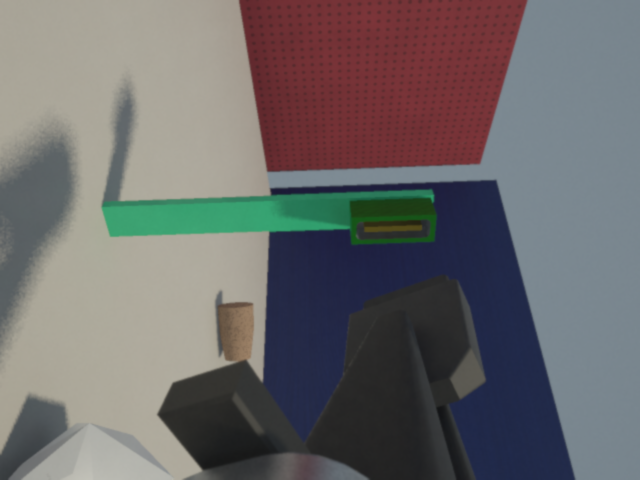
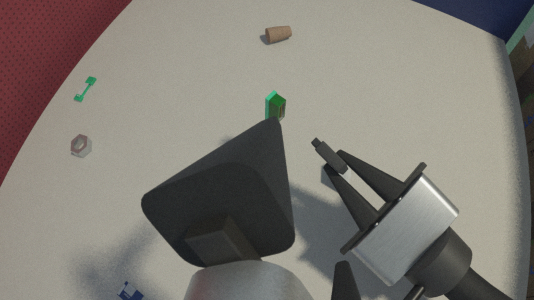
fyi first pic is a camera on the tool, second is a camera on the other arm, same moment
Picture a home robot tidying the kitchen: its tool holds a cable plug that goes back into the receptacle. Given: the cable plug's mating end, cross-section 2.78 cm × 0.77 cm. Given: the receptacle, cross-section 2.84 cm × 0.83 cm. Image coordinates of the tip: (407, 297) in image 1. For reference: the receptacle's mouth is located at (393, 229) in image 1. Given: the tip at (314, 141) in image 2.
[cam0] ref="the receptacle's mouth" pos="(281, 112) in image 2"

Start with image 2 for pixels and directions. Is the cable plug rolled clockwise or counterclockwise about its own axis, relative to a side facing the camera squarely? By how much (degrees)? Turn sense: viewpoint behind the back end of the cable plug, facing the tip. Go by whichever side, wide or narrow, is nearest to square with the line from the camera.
2° clockwise
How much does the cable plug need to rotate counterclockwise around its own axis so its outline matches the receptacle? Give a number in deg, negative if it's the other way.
-25
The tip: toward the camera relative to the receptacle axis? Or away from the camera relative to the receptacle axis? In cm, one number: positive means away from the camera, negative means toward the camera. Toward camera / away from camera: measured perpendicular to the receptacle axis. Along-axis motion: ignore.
-0.2
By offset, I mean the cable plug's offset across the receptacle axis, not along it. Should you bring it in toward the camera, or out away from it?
Out away from it
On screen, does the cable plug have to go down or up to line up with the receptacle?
Up
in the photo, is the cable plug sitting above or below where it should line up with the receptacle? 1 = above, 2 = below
2
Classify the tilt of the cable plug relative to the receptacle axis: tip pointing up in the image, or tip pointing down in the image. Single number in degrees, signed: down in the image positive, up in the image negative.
-9
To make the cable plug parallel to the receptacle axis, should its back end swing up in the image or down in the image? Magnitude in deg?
9° up
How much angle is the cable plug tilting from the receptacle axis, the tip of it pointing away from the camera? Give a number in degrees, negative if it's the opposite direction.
-2
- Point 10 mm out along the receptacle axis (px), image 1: (396, 244)
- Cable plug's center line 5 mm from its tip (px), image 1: (408, 306)
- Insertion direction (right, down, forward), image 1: [0.00, -0.56, 0.83]
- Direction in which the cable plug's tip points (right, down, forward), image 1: [0.11, -0.46, 0.88]
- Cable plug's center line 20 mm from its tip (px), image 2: (328, 154)
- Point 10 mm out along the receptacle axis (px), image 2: (289, 117)
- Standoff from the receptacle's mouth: 4.8 cm
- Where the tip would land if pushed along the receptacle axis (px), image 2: (278, 116)
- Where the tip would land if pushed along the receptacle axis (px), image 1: (390, 216)
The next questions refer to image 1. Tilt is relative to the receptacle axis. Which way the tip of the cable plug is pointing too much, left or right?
It points too much to the right.
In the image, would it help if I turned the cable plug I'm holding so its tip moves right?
No
